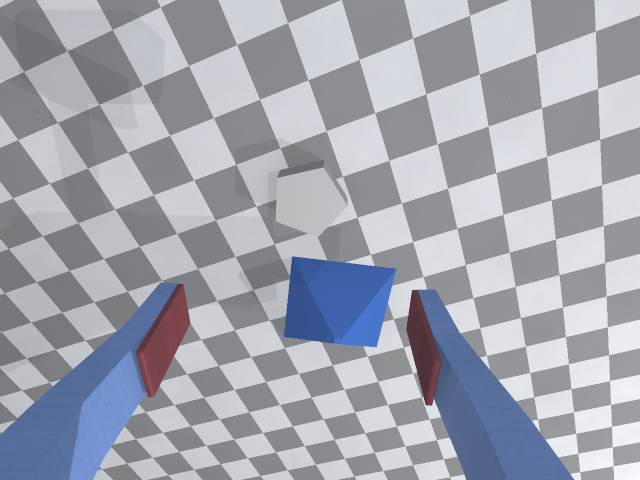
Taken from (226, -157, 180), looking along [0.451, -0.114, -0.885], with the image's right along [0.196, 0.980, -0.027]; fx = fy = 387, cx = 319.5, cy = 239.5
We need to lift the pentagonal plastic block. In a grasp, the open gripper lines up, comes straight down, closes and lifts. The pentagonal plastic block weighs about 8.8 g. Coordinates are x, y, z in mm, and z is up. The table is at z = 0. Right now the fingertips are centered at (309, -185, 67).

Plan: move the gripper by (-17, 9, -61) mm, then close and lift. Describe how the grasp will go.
It's held firmly, and lifts cleanly.
